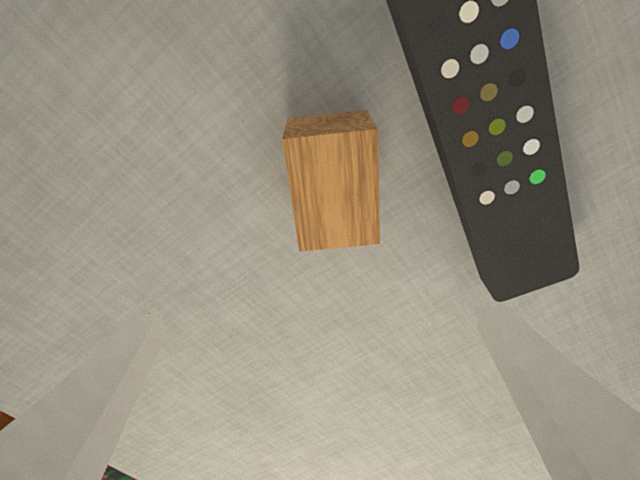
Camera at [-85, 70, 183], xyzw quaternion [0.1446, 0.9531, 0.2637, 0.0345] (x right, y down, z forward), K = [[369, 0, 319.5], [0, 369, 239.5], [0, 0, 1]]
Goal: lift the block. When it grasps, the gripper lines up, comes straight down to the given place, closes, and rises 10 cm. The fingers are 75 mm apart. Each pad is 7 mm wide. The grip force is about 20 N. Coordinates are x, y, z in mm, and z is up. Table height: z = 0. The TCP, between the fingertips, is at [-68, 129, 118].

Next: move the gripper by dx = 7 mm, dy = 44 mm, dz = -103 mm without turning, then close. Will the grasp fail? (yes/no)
yes

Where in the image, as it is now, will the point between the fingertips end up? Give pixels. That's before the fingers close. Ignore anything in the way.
[330, 246]

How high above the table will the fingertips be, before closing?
15 mm

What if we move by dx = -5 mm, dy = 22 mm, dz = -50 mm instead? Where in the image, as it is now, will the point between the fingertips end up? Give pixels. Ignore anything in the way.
[348, 266]

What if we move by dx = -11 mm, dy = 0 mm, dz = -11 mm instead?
[361, 279]
